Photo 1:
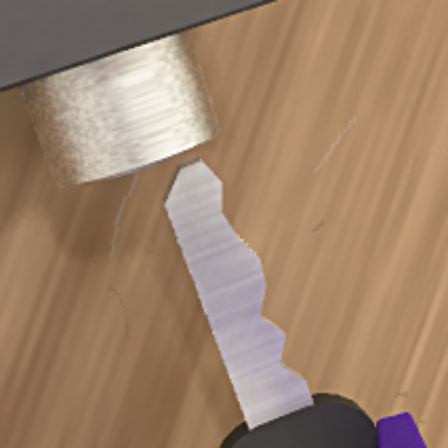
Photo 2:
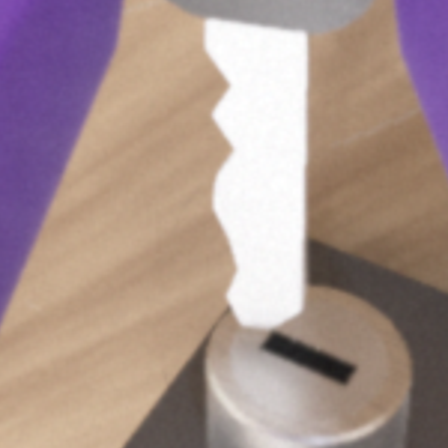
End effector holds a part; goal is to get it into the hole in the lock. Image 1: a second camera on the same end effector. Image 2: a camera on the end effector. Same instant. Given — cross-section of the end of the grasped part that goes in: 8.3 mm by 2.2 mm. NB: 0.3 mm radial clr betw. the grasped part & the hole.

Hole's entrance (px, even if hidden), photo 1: (139, 159)
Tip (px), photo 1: (189, 163)
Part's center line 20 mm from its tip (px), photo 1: (248, 324)
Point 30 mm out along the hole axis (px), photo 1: (226, 410)
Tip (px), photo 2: (257, 318)
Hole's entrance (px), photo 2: (308, 357)
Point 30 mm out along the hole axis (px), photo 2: (318, 100)
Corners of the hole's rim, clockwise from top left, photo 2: (272, 328), (359, 366), (346, 387), (258, 348)
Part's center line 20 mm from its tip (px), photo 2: (258, 138)
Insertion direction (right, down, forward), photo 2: [0.03, 0.85, 0.53]
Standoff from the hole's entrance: 2.2 mm
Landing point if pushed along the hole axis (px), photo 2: (257, 335)
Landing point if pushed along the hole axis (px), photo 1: (183, 143)

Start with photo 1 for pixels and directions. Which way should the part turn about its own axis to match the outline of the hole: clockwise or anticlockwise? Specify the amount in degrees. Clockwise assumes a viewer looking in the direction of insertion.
12.7° clockwise

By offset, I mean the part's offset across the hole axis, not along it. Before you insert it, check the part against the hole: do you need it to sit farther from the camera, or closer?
Closer

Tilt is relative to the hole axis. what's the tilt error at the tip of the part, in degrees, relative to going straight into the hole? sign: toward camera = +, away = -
+5.3°

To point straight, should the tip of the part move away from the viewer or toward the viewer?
away

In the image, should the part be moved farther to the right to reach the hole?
No

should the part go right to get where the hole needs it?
no

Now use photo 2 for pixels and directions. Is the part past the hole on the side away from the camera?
Yes
